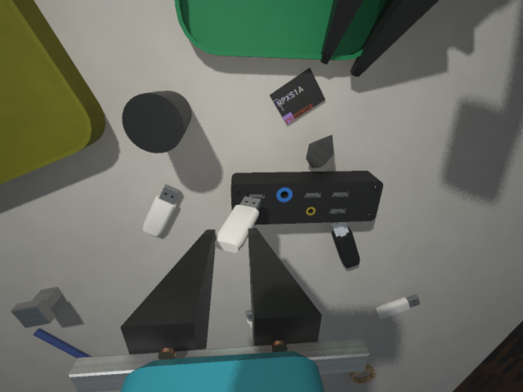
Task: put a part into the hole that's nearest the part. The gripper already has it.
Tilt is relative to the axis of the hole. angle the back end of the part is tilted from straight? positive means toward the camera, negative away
-7.8°
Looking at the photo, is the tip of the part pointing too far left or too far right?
It's pointing too far right.
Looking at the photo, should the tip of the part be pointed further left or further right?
It should be pointed further left.
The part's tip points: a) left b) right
b
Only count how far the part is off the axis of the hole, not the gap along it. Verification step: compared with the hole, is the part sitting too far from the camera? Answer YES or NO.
NO
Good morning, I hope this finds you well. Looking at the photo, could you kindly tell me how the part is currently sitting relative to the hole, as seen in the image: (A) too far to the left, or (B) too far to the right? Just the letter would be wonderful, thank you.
A
